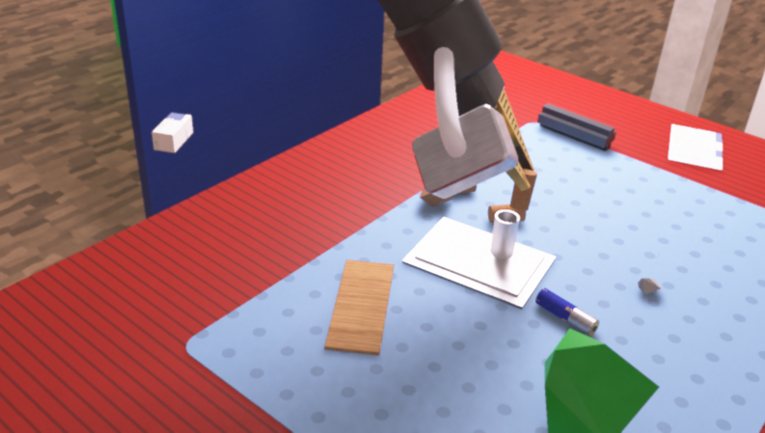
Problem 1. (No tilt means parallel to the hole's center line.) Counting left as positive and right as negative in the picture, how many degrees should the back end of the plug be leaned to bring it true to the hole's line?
3°
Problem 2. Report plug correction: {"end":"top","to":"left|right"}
{"end":"top","to":"left"}
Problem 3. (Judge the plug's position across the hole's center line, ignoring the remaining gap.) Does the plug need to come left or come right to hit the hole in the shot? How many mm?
Left, 8.1 mm
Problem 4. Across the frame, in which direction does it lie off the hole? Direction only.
right
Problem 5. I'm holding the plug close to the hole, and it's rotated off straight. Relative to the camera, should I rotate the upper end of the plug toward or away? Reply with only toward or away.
toward
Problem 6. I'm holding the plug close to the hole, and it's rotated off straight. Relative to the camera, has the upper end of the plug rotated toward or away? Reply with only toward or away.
away
